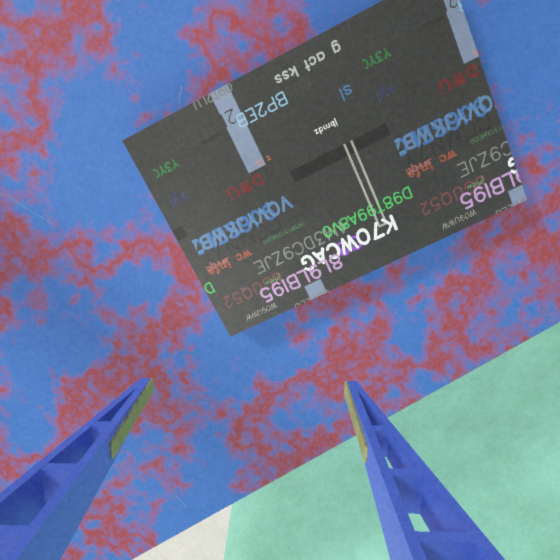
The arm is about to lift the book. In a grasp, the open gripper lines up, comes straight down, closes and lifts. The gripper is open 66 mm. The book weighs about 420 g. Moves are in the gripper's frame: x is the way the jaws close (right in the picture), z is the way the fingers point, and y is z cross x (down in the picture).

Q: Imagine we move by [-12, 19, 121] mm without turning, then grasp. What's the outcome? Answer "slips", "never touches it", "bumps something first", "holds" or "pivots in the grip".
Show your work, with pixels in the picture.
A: Open fingertips: [192, 318] and [295, 320]
Their height above the table: 10 mm
Way in: clear.
The fingers overlap it by 11 mm from their tips.
They meet a corner or a slope.
That's too steep for friction to hold.
Answer: slips
